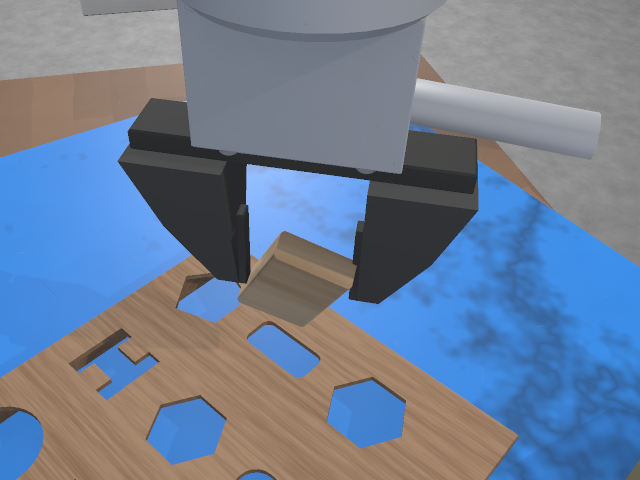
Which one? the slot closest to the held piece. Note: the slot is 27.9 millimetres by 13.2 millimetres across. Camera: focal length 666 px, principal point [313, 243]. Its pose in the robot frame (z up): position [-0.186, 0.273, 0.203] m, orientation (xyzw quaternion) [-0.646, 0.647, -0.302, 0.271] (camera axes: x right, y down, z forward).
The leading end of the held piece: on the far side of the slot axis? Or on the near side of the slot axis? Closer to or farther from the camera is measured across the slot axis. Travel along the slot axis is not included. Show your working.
Leading end at [274, 302], slot at [283, 348]
Gap along the axis ≈ 30.8 mm
Pushed straight in, it lands at [274, 361]
Its miss has a component of 12.8 px to the near side
Scale that way ≈ 2.21 px/mm
Offset = 12.8 / 2.21 = 5.8 mm
=> Near side
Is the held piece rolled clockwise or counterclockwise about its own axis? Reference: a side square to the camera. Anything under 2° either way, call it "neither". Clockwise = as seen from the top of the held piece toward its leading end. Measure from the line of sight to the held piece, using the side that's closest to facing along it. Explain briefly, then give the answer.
Across its leading end, its midline runs from [240, 288] to [308, 315]
Square to the camera, that would run from [248, 276] to [301, 328]
So it's rolled about 25° counterclockwise
=> Counterclockwise
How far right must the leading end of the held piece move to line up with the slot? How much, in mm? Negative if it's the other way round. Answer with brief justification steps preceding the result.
Leading end at [274, 302], slot at [283, 348]
Gap along the axis ≈ 30.8 mm
Pushed straight in, it lands at [274, 361]
Its miss has a component of 8.3 px left
Scale that way ≈ 2.79 px/mm
Offset = 8.3 / 2.79 = 3.0 mm
=> 3.0
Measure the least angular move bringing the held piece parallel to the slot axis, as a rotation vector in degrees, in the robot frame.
[-20, 21, 0]
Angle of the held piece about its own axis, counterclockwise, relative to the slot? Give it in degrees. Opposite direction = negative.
32
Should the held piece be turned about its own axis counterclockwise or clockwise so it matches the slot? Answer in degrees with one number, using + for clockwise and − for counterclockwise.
32
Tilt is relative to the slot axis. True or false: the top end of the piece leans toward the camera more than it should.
True
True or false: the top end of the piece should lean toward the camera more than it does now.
False
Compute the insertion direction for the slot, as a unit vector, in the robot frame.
[0.00, 0.00, -1.00]
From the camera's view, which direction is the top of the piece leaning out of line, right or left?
Right
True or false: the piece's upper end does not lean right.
false
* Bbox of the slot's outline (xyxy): [243, 318, 324, 381]
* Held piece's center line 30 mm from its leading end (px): [309, 267]
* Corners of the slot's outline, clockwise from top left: [243, 338], [268, 318], [324, 358], [299, 381]
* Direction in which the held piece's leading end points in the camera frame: [-0.38, 0.41, 0.83]
